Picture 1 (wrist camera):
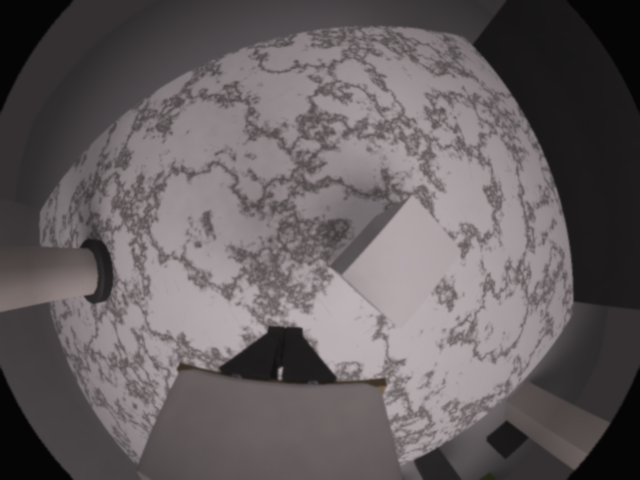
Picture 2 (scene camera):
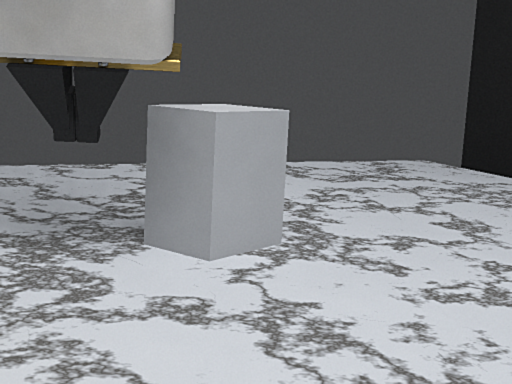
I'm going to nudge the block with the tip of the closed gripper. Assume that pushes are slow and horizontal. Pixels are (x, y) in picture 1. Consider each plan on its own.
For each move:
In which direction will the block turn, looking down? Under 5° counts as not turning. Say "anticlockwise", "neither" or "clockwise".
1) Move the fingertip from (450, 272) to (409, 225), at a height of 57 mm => anticlockwise
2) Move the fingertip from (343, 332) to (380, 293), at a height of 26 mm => anticlockwise
